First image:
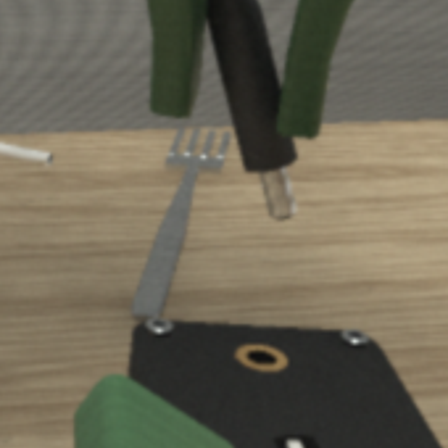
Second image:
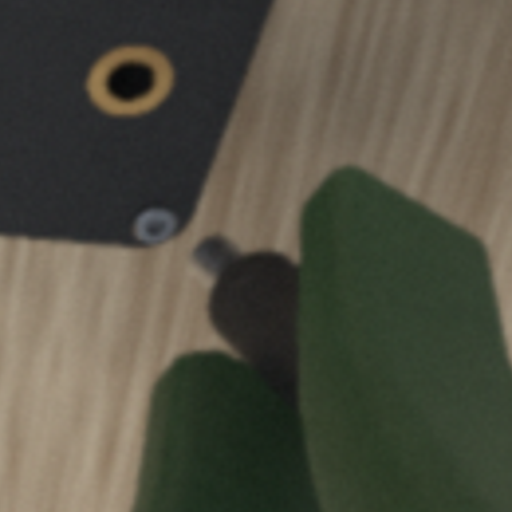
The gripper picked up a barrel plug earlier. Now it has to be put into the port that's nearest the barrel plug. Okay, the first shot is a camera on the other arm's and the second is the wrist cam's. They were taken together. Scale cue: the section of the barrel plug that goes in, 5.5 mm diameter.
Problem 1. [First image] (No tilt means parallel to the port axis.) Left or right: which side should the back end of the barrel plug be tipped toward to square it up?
Right
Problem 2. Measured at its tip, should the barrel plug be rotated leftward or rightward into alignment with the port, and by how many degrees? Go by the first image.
Leftward, 21°
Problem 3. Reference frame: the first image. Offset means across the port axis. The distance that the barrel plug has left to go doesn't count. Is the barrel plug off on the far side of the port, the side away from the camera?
Yes
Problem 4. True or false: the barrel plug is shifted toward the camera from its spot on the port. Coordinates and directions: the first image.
False
